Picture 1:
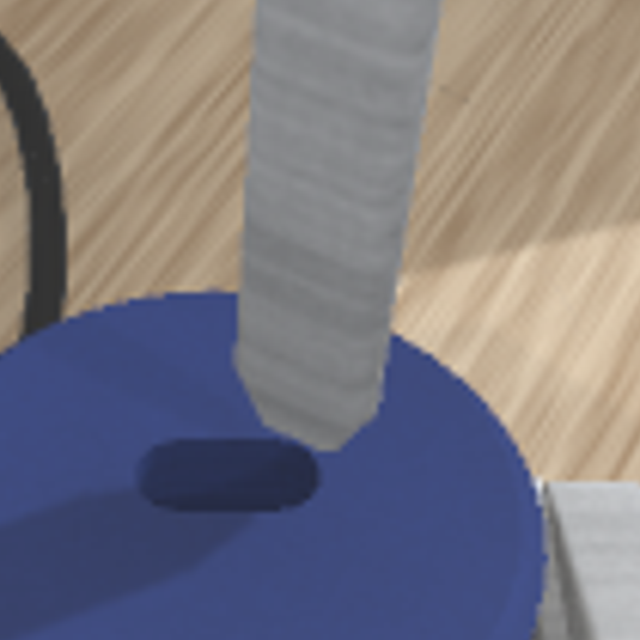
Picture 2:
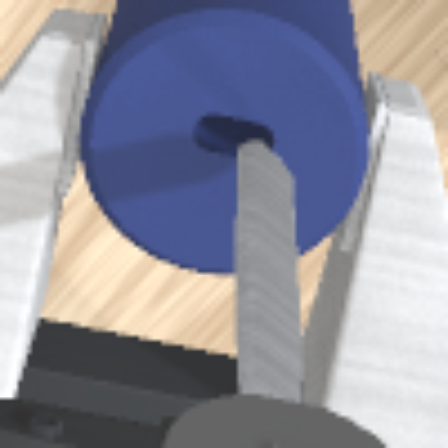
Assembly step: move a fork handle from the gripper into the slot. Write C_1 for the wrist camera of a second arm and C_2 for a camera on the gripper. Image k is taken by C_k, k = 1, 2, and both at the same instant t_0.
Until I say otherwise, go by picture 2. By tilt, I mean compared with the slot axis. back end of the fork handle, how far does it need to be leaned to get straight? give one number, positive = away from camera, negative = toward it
-1.9°
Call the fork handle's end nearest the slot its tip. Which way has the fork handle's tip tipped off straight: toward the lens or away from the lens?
Toward the lens, by 1.9°.
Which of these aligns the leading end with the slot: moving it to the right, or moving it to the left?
left
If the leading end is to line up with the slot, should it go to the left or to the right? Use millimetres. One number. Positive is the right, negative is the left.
-4.4
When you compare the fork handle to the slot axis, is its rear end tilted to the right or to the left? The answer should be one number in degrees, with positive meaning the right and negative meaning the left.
+1.2
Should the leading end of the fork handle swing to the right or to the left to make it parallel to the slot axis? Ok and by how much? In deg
right, 1.2°
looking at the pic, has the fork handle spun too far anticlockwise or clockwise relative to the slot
clockwise
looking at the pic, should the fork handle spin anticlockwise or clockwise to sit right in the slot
anticlockwise
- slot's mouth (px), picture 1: (227, 474)
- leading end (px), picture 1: (301, 427)
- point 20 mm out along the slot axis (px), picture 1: (229, 227)
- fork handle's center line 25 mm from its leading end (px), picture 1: (337, 90)
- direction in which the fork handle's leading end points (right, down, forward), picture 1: [-0.03, 0.54, 0.84]
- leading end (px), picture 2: (264, 154)
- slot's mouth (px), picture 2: (233, 137)
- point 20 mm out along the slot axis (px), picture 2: (229, 199)
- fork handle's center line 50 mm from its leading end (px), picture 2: (269, 358)
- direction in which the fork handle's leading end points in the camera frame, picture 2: [-0.01, -0.45, 0.89]
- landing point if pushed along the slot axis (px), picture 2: (265, 142)
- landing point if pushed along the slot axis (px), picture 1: (298, 472)
